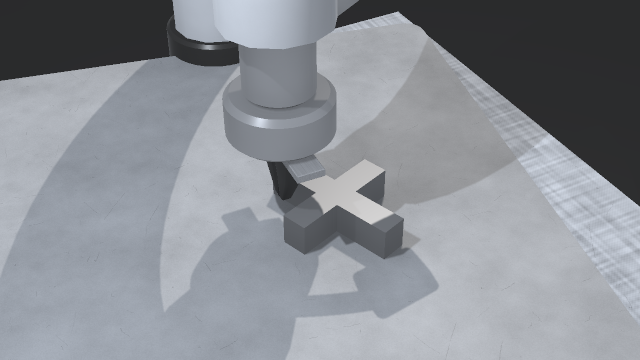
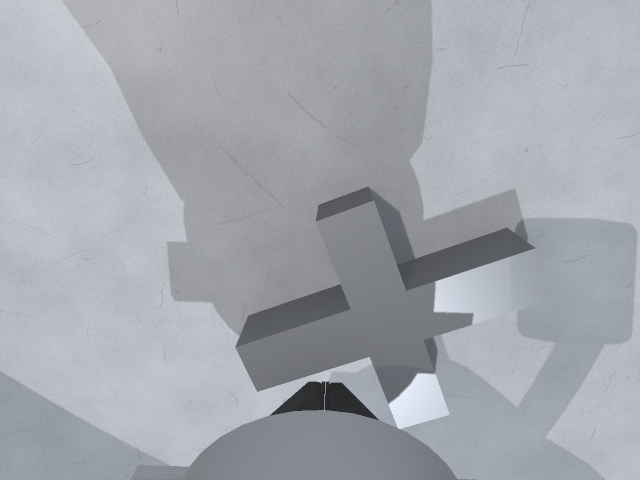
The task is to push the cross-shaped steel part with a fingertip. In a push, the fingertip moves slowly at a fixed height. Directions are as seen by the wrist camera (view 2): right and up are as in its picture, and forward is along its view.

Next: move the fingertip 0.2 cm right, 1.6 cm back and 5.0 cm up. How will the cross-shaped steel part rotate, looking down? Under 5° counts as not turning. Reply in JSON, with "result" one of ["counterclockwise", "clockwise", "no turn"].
{"result": "clockwise"}
